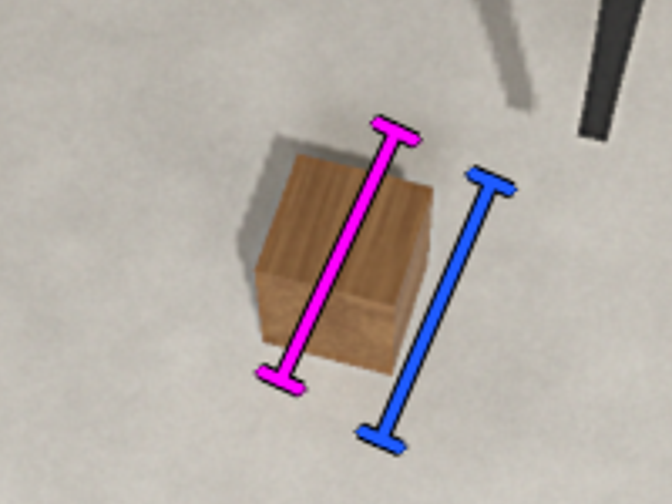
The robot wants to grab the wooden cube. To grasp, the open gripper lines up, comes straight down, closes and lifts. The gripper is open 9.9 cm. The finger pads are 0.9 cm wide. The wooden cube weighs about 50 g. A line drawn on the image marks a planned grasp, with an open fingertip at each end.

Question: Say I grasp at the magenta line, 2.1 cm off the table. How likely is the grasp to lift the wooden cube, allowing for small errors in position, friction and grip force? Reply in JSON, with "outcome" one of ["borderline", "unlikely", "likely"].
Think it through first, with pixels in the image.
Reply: Open fingertips: (280, 380) and (395, 131)
Way in: clear.
The fingers overlap it by 2.3 cm from their tips.
Width at the pads: 4.3 cm
Once gripped, the pads press on it head-on.
Weight: about 50 g
Center of mass: (345, 267), 0.4 cm horizontally from the middle of where it's gripped
The pads can hold that.
Answer: {"outcome": "likely"}
